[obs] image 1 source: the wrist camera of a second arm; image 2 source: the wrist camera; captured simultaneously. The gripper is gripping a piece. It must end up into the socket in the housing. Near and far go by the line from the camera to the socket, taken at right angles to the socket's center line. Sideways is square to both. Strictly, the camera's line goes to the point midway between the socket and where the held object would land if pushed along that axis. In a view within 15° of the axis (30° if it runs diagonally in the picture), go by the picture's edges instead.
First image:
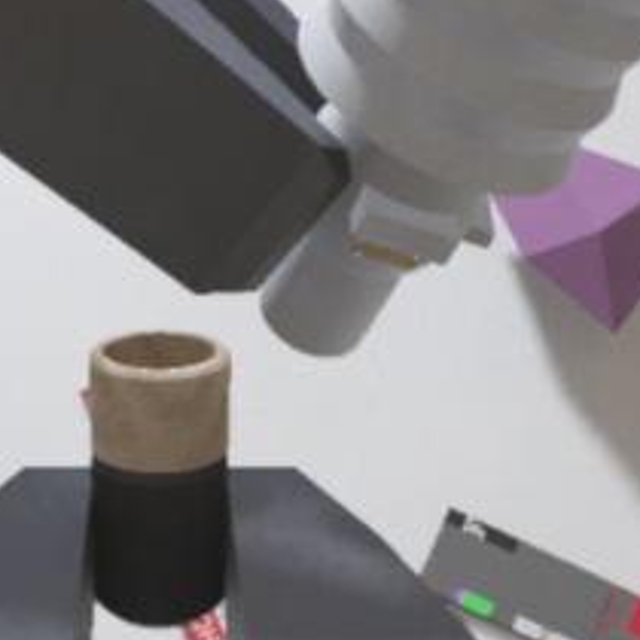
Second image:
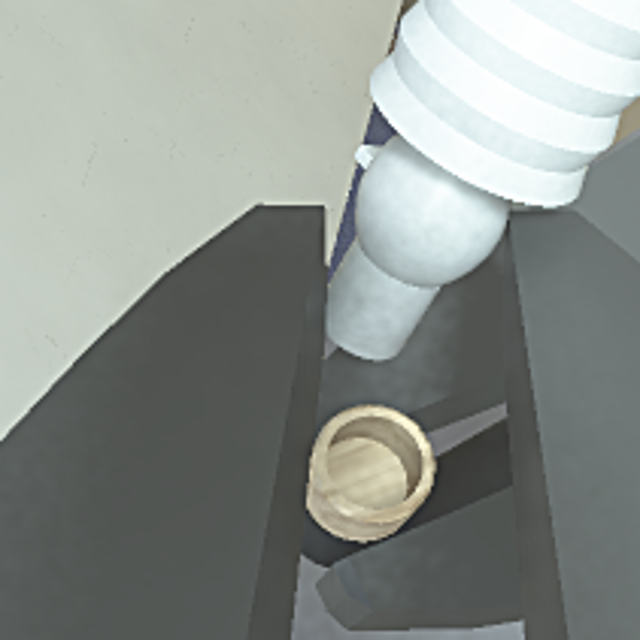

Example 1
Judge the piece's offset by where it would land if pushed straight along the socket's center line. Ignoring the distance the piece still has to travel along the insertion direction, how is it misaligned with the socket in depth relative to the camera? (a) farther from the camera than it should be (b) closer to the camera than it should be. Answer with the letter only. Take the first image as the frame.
b

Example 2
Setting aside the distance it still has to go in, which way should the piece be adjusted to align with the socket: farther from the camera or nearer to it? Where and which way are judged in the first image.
Farther

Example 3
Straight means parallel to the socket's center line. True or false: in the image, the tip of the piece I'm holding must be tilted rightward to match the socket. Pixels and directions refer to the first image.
True

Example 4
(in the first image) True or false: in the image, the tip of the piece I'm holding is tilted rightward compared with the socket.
False

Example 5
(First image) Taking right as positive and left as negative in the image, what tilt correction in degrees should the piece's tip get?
19°

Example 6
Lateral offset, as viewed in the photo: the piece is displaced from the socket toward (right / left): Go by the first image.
Right

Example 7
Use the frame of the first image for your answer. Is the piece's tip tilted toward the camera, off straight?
No.

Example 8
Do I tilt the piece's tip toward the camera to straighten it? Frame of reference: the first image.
Yes.

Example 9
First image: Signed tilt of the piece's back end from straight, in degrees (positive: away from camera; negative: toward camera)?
-28°
